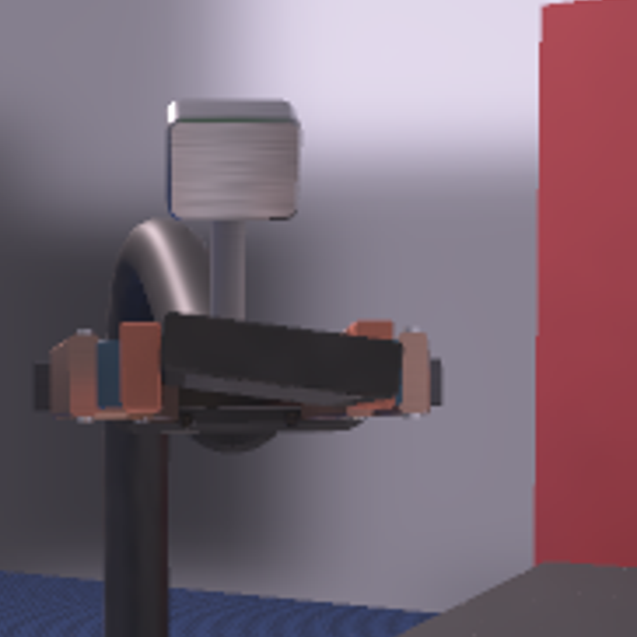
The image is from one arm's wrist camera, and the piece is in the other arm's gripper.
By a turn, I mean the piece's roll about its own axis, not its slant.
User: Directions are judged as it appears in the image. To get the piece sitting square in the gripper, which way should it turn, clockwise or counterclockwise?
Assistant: Counterclockwise

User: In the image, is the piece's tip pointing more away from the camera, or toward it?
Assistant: Toward

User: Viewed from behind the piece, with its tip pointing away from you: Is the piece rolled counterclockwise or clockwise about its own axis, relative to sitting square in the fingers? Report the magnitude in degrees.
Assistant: Counterclockwise, 8 degrees
